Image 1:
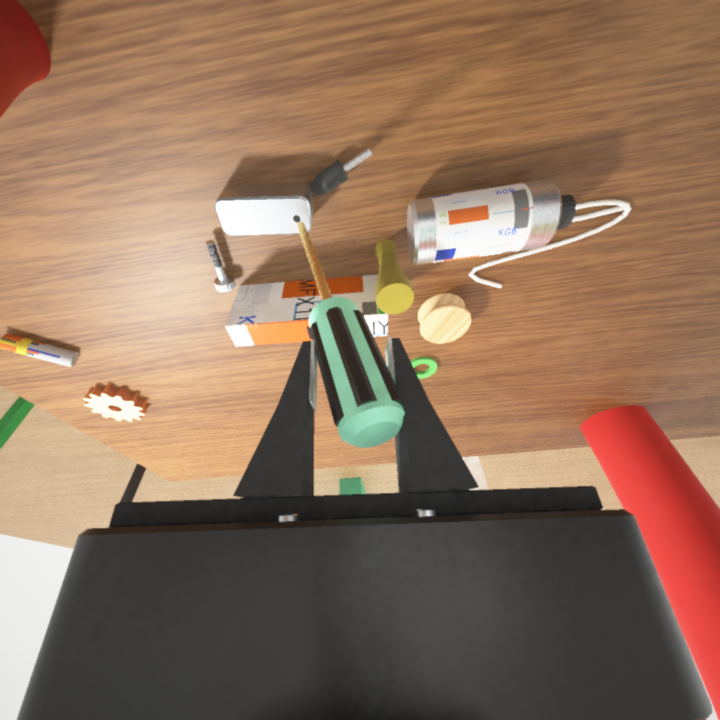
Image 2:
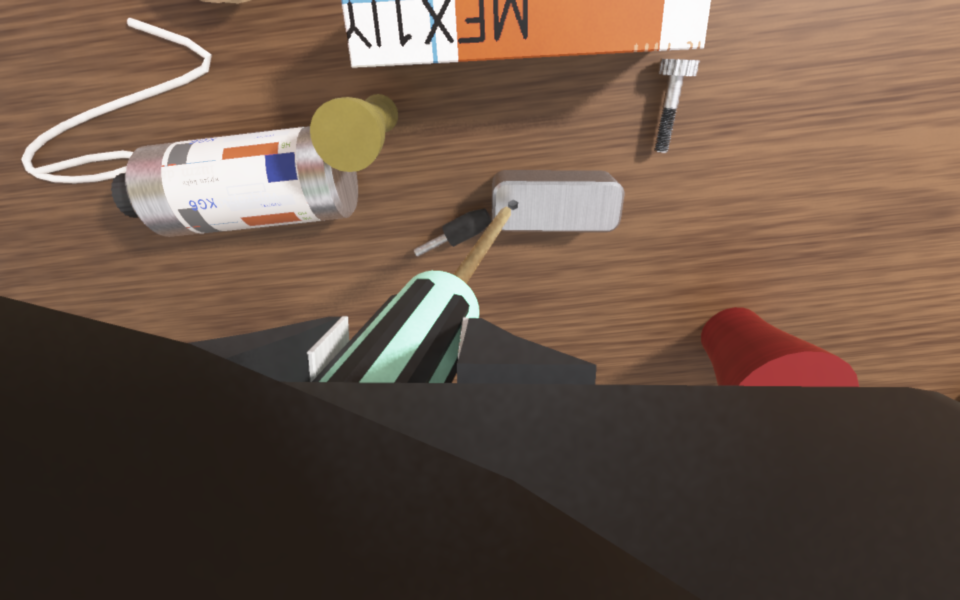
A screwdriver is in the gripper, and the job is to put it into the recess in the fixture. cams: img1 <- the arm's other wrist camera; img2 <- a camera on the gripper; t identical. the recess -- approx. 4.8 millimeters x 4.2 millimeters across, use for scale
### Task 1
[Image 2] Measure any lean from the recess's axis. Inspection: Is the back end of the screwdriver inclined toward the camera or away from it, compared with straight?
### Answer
The back end is inclined 3° toward the camera.

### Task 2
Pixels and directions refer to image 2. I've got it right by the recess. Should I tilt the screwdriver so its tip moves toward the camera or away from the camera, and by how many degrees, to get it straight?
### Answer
Tip toward the camera, 3°

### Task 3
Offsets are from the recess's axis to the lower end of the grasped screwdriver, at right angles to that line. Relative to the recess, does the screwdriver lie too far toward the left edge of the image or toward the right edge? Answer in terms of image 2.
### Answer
It lies too far toward the left edge.

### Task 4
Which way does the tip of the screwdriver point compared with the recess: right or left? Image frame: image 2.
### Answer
Right

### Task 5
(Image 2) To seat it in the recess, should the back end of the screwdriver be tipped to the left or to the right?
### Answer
right
